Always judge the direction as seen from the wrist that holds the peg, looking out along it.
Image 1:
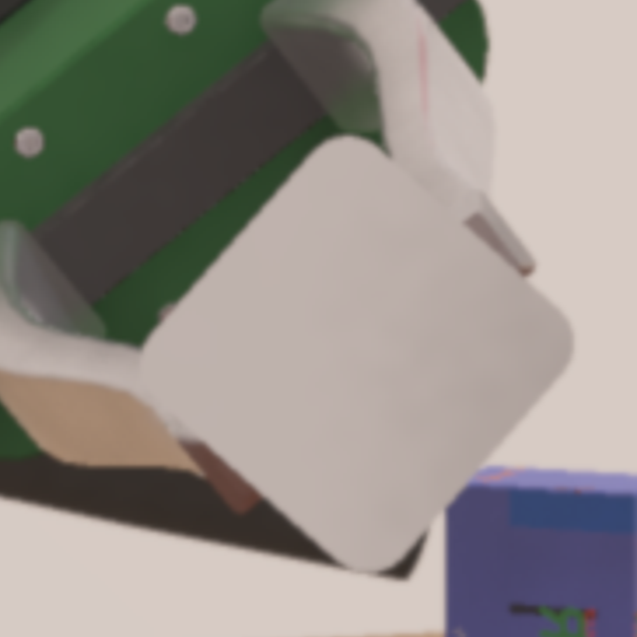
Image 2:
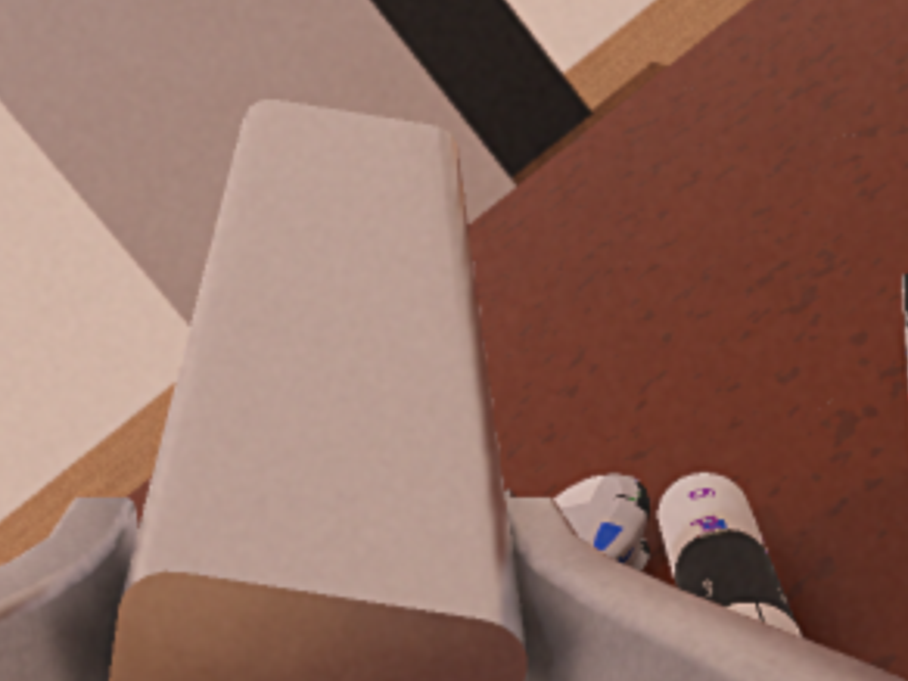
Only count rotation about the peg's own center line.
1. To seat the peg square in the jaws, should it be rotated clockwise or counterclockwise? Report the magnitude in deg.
9° counterclockwise
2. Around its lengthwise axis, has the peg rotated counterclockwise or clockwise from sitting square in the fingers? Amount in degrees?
9° clockwise
